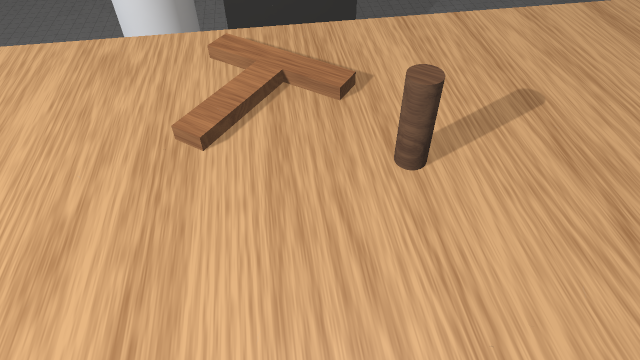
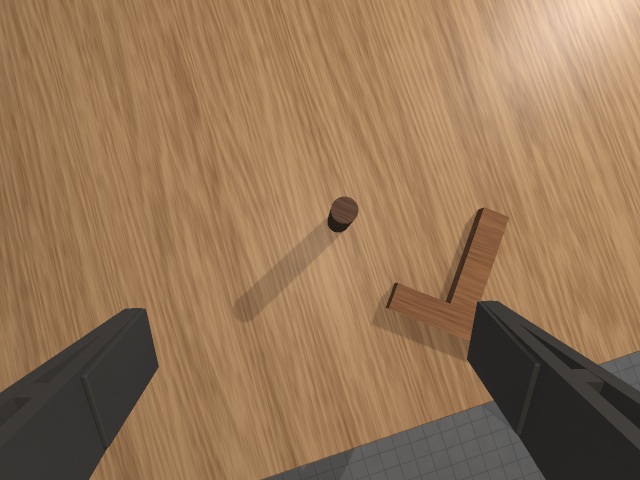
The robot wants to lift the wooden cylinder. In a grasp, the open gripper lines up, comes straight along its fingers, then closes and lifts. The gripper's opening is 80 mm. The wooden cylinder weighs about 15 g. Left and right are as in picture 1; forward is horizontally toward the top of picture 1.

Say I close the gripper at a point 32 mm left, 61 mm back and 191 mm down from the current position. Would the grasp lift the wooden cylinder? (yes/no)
yes
